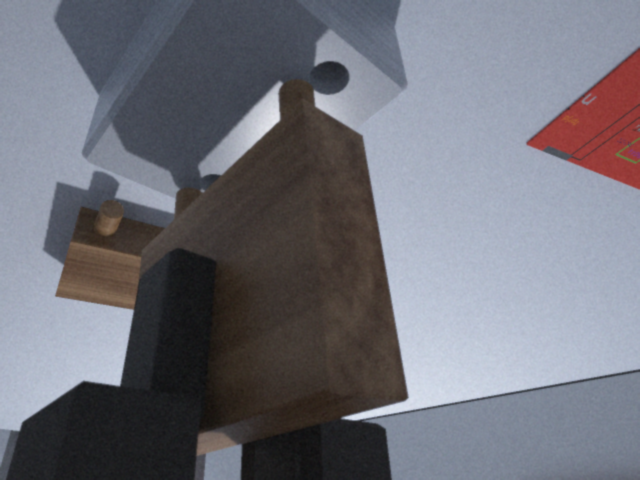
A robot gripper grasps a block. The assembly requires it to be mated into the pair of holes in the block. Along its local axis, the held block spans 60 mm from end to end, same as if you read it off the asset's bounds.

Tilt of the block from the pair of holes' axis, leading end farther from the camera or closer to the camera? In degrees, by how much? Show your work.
Leading end at [236, 149]
50 mm back along its center line: [235, 375]
If it were straight, that would be at [221, 372]
The difference has a component of 2.9 px farther from the camera
At about 1.76 px/mm, that's 2.9 / 1.76 = 1.6 mm
Its back end leans asin(1.6 / 50) = 2° that way, so its leading end points closer to the camera
=> closer, 2°
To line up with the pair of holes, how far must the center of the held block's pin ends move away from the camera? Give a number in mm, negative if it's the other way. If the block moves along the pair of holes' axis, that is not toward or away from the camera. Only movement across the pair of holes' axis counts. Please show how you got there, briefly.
Leading end at [236, 149], pair of holes at [265, 138]
Gap along the axis ≈ 1.8 mm
Pushed straight in, it lands at [237, 143]
Its miss has a component of 7.5 px farther from the camera
Scale that way ≈ 3.19 px/mm
Offset = 7.5 / 3.19 = 2.4 mm
=> -2.4
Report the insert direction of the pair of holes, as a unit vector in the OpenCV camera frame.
[-0.04, -0.84, 0.53]
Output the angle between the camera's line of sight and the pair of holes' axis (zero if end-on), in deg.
45°
